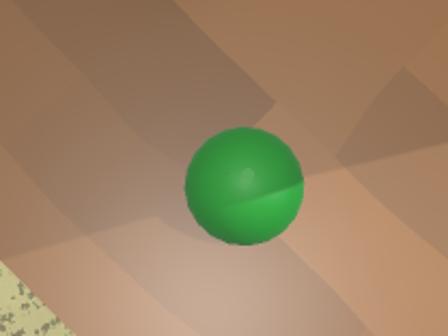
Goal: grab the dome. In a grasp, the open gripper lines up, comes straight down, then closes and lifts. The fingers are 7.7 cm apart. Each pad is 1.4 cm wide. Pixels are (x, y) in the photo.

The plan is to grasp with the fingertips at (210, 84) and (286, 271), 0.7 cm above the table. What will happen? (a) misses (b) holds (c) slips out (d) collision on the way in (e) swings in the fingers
b
